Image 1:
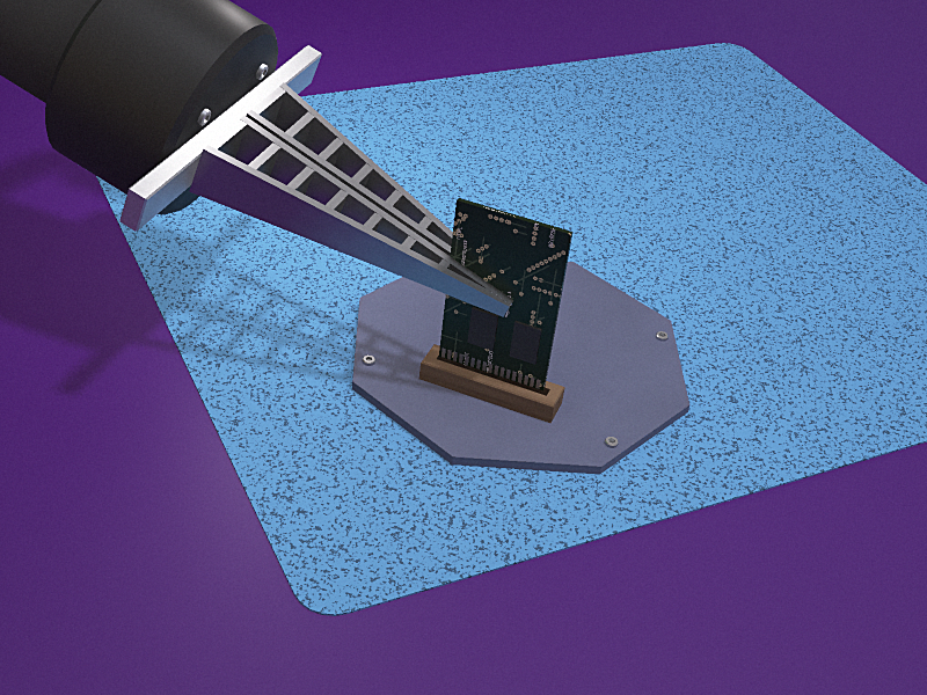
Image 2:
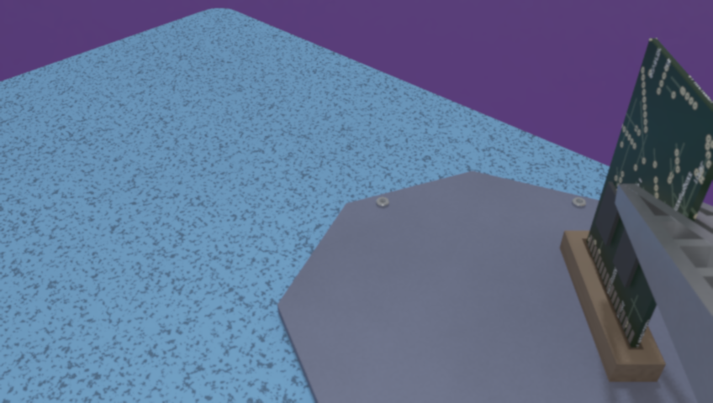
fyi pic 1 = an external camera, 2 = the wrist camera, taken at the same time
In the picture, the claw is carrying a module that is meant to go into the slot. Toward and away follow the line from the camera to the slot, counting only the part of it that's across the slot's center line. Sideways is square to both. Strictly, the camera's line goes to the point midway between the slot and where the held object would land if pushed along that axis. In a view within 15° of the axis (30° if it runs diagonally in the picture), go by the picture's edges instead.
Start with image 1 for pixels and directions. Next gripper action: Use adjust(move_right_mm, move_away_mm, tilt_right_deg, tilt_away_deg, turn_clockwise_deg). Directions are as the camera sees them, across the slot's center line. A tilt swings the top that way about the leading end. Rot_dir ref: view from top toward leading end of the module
adjust(0.5, -0.5, 0, 0, 0)
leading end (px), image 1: [491, 372]
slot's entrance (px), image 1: [492, 374]
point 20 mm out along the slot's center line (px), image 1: [500, 323]
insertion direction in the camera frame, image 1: [-0.10, 0.78, 0.62]
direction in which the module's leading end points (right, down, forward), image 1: [-0.10, 0.78, 0.61]
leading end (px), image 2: [609, 290]
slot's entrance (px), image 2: [609, 288]
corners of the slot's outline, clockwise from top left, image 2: [581, 238], [594, 238], [644, 349], [628, 349]
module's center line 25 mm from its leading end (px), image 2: [637, 213]
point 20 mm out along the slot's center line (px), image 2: [632, 228]
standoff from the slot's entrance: 0.2 mm
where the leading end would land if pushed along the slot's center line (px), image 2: [609, 290]
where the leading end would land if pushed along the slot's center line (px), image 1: [491, 372]
